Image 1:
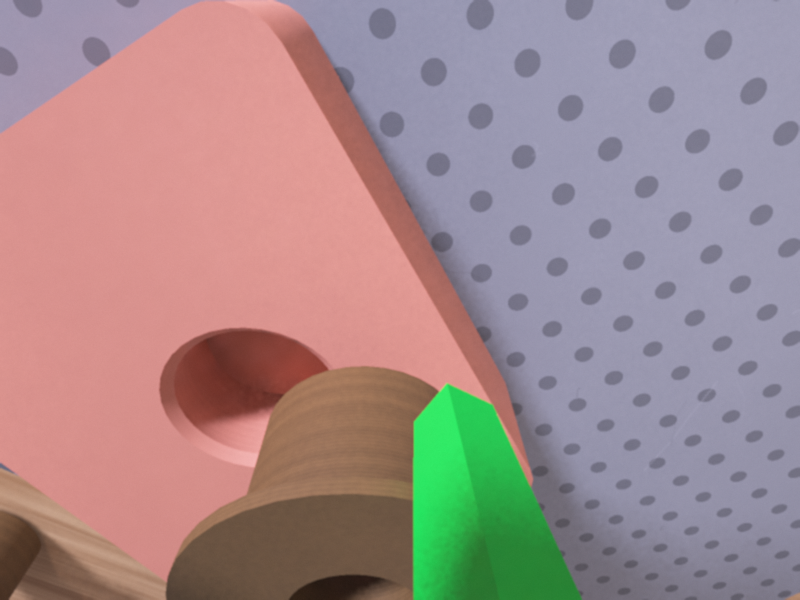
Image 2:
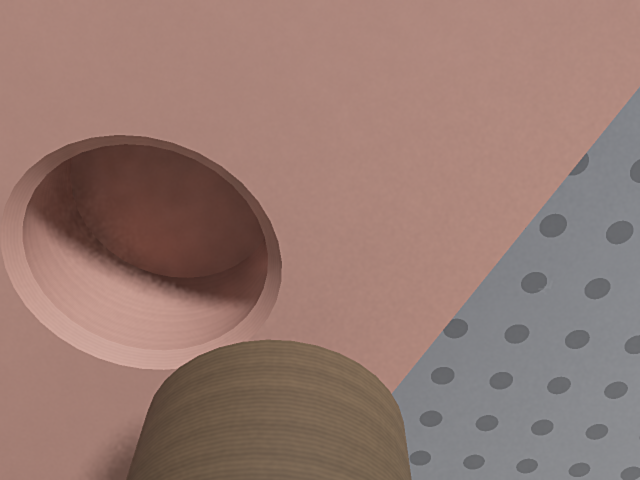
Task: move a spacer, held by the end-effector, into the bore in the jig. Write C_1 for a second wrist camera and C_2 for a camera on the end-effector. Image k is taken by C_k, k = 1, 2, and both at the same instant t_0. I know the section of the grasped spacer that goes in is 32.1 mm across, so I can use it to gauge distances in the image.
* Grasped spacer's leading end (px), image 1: [365, 443]
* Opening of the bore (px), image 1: [255, 404]
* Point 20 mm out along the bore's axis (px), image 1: [226, 490]
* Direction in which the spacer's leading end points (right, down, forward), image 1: [-0.01, -0.51, 0.86]
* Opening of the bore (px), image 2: [143, 264]
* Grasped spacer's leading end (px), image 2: [276, 440]
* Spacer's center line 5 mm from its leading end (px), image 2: [273, 473]
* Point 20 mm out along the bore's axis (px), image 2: [99, 366]
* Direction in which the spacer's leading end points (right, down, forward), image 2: [-0.01, -0.51, 0.86]
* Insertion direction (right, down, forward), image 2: [-0.01, -0.51, 0.86]
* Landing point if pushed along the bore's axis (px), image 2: [283, 353]
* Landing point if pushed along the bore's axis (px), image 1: [370, 377]
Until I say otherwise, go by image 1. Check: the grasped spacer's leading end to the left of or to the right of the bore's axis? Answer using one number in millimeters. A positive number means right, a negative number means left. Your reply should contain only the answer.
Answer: 21
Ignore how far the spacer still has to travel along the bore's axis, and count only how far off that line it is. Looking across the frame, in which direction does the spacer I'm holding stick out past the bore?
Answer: To the right.
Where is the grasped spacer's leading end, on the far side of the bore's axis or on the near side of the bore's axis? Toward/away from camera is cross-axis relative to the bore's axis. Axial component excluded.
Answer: Near side
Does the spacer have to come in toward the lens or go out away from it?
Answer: out
